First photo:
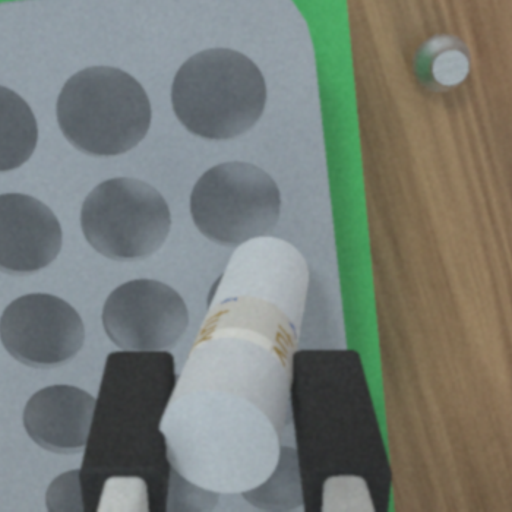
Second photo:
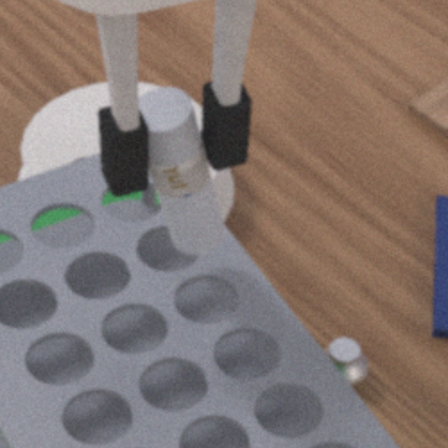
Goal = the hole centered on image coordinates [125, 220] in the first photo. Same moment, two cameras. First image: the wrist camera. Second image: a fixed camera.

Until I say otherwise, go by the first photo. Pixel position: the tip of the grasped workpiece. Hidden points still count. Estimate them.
[268, 271]
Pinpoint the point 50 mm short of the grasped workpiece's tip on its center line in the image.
[219, 438]
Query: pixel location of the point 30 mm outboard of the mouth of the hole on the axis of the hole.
[102, 284]
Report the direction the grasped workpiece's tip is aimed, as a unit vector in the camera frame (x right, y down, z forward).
[0.21, -0.29, 0.93]
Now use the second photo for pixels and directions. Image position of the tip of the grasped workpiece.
[199, 236]
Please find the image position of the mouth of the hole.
[97, 275]
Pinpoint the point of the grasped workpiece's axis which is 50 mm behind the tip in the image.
[162, 111]
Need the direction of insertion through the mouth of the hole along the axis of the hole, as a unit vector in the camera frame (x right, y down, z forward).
[-0.06, 0.56, 0.83]
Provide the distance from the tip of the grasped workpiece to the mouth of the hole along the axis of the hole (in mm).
12.1 mm
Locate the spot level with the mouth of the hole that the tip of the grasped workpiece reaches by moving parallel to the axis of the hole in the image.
[199, 264]
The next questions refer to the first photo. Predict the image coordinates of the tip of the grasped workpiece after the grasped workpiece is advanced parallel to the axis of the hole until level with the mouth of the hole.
[265, 247]
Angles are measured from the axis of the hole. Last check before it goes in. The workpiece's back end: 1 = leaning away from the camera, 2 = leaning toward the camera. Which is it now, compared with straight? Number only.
1
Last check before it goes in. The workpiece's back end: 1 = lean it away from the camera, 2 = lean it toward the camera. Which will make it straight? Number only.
2
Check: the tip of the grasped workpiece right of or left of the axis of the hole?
right
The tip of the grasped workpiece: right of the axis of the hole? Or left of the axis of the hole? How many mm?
right, 30.6 mm
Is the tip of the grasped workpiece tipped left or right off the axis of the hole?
right
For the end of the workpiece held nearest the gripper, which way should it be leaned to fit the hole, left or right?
right
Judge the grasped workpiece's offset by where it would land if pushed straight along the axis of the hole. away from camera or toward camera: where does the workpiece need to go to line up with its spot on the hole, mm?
toward camera, 3.4 mm
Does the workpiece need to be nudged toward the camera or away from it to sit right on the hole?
Toward it
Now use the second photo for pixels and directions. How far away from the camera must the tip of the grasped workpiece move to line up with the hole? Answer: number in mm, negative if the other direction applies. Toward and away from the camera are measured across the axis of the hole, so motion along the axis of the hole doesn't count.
-2.7
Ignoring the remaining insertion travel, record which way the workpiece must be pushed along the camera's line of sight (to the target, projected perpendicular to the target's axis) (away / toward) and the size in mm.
Toward, 2.7 mm
